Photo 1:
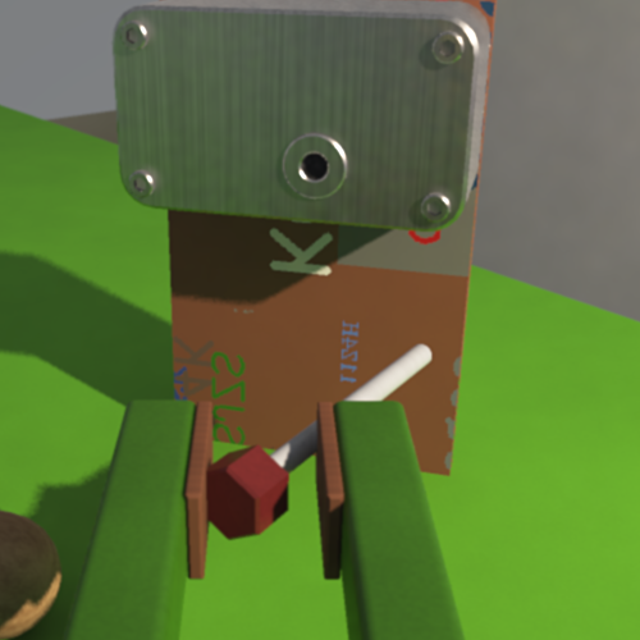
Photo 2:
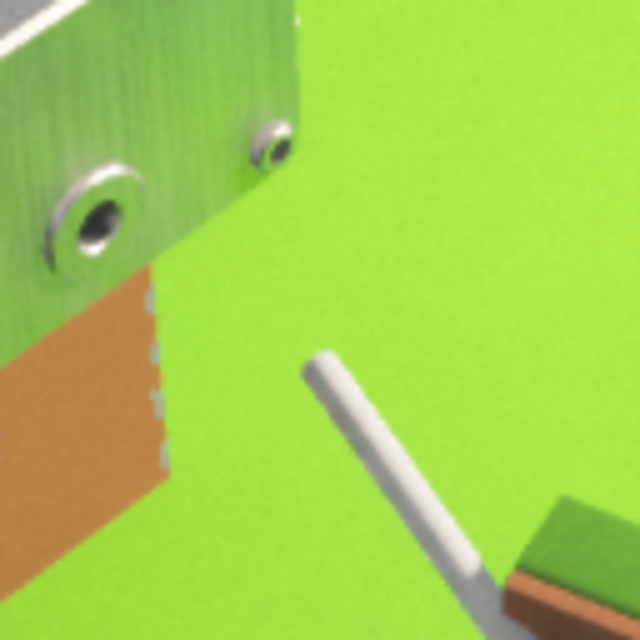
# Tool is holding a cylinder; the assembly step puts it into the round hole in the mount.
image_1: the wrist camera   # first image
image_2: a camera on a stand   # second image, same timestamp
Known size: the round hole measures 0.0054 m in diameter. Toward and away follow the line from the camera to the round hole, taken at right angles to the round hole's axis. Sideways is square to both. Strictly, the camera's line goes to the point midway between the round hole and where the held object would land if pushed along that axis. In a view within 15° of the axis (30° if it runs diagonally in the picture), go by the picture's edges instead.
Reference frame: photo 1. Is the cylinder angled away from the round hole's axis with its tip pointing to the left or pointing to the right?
right

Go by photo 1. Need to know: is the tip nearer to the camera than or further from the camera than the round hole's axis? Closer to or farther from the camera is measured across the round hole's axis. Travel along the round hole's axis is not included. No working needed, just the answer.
further

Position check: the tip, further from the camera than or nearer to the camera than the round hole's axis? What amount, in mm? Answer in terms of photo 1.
further, 21.2 mm

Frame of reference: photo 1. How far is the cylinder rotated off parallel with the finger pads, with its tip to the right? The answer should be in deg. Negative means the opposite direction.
34

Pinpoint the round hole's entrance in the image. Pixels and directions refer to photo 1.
(314, 167)

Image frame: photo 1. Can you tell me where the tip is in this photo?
(421, 354)

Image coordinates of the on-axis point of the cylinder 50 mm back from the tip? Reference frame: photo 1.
(285, 459)

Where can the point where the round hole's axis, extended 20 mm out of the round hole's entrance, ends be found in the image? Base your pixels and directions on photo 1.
(287, 193)

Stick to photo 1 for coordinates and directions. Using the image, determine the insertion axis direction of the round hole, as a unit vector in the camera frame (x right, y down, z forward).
[0.28, -0.40, 0.87]

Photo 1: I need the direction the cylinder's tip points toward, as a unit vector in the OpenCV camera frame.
[0.56, -0.34, 0.75]

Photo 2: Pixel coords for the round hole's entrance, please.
(100, 226)

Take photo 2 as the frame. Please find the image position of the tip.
(319, 367)

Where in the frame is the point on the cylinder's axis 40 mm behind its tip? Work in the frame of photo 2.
(501, 626)

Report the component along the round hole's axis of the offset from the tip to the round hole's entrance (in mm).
4.6 mm

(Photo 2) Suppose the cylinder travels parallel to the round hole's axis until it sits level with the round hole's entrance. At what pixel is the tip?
(288, 345)

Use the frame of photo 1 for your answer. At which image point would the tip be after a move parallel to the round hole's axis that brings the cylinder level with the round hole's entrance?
(424, 345)
